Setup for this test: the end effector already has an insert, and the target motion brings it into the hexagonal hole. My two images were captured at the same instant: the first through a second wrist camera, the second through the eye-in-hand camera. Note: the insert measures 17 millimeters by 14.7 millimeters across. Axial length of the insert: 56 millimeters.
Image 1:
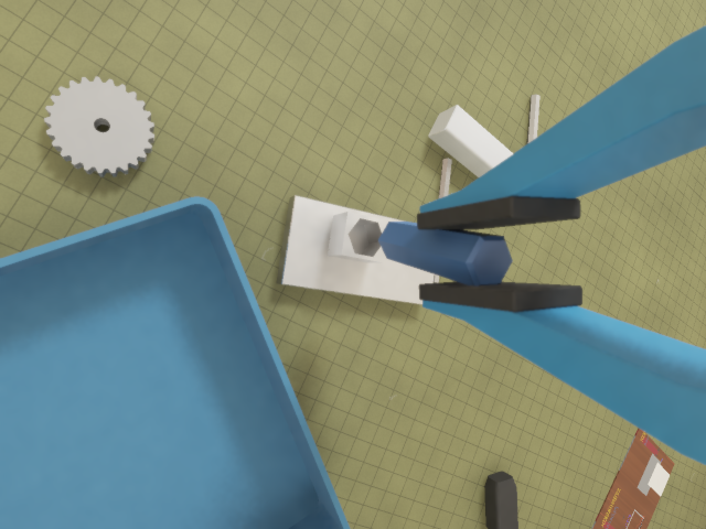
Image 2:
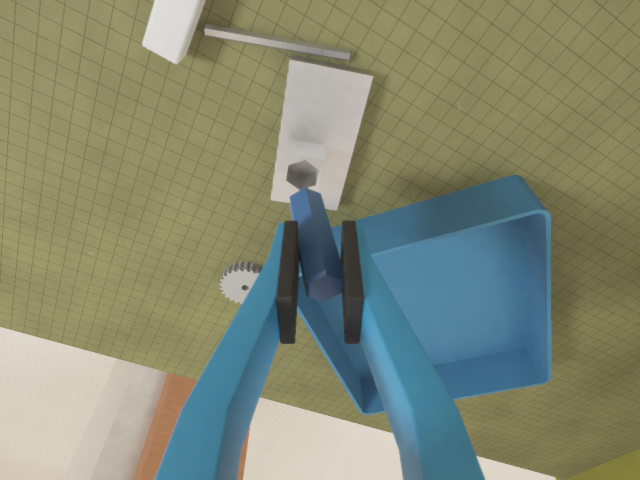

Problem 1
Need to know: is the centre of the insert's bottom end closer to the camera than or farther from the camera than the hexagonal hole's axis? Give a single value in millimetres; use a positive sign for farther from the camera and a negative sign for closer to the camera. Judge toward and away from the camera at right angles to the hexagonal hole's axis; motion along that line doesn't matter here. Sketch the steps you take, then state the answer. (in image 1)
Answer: Image 1: tip at (395, 239), hexagonal hole at (366, 237)
Image 2: tip at (305, 200), hexagonal hole at (302, 175)
Let g be the gap along the axis, d the offset away from image 1's camera, and s the offset downward in image 1
s ≈ 2.2 mm
In image 1 it looks 11.4 mm out along the axis: 0.45 g + 0.89 d - 0.01 s = 11.4
In image 2 it looks 11.8 mm out along the axis: 0.51 g - 0.85 d - 0.15 s = 11.8
Solving: g = 24.5 mm, d = 0.4 mm
Final answer: 0.4
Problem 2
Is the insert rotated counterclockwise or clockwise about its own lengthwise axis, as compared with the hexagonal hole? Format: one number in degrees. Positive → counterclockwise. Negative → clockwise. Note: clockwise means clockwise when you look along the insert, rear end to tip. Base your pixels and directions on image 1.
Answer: 11
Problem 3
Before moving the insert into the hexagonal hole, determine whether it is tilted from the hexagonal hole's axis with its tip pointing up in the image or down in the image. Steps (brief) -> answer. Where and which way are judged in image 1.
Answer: Tip at (395, 239)
50 mm back along its center line: (478, 259)
If it were straight, that would be at (482, 231)
The difference has a component of 27.2 px down in the image
At about 3.39 px/mm, that's 27.2 / 3.39 = 8.0 mm
Its rear end leans asin(8.0 / 50) = 9° that way, so its tip points up in the image
Final answer: Up
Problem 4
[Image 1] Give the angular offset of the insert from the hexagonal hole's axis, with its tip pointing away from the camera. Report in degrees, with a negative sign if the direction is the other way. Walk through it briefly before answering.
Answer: Tip at (395, 239)
50 mm back along its center line: (478, 259)
If it were straight, that would be at (482, 231)
The difference has a component of 5.0 px closer to the camera
At about 2.67 px/mm, that's 5.0 / 2.67 = 1.9 mm
Its rear end leans asin(1.9 / 50) = 2° that way, so its tip points farther from the camera
Final answer: 2
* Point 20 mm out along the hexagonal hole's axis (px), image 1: (388, 235)
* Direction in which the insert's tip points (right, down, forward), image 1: [-0.40, -0.16, 0.90]
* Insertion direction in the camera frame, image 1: [-0.42, 0.00, 0.91]
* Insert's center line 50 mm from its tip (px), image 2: (323, 276)
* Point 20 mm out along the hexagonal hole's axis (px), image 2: (300, 196)
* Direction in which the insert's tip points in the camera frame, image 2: [-0.16, -0.65, 0.74]
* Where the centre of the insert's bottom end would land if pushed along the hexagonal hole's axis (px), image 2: (306, 174)
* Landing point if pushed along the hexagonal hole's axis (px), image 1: (367, 242)
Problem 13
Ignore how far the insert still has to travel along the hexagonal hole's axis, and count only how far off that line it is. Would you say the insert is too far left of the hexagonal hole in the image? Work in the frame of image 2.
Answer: No
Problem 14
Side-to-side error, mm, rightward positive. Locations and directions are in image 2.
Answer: 2.1 mm
